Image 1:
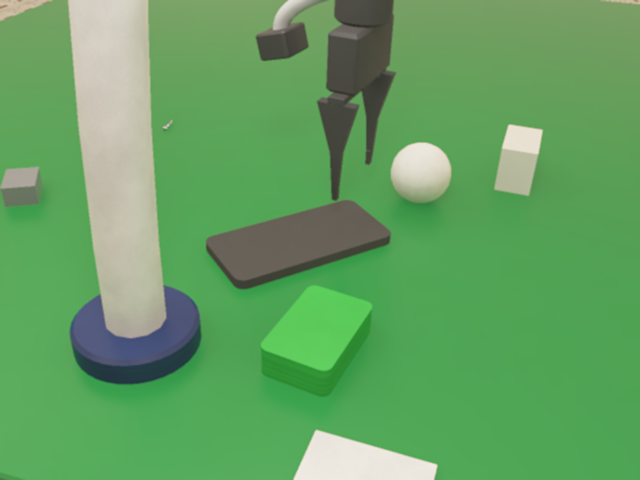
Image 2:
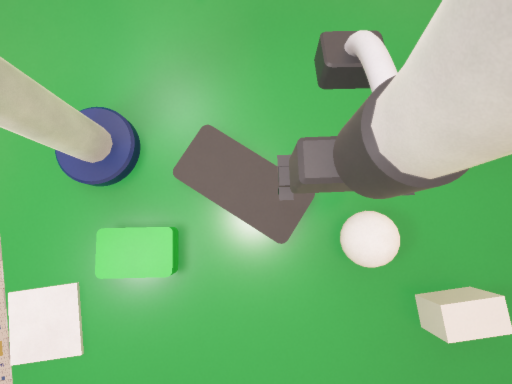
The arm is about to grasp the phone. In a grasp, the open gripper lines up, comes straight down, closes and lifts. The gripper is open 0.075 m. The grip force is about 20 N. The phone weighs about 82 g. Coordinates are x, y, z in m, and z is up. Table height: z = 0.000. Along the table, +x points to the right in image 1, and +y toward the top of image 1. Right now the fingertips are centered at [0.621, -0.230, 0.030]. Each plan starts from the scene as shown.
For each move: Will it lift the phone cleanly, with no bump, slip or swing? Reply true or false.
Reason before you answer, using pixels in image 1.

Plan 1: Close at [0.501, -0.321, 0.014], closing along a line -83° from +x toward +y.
Open fingertips: [214, 221] and [213, 270]
Their height above the table: 0.014 m
Way in: clear.
Between the pads: nothing. They close 0.005 m short of it.
Answer: false

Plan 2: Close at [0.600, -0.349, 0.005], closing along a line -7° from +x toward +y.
Open fingertips: [285, 271] and [376, 280]
Their height above the table: 0.005 m
Way in: a finger hits the phone at [285, 266].
Answer: false
